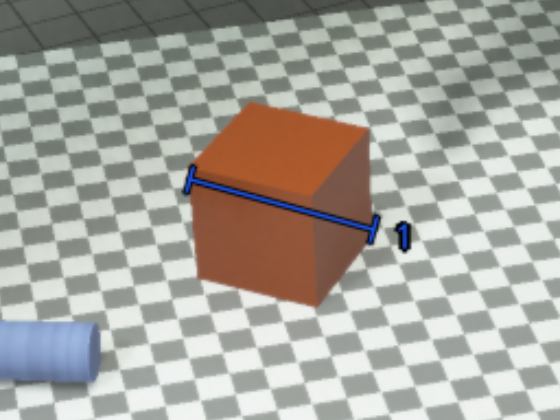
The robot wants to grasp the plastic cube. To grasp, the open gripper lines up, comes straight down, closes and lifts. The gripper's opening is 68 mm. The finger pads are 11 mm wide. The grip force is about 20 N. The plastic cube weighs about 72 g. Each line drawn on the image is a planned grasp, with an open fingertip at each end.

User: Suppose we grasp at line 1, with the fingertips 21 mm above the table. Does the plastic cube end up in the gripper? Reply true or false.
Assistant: true
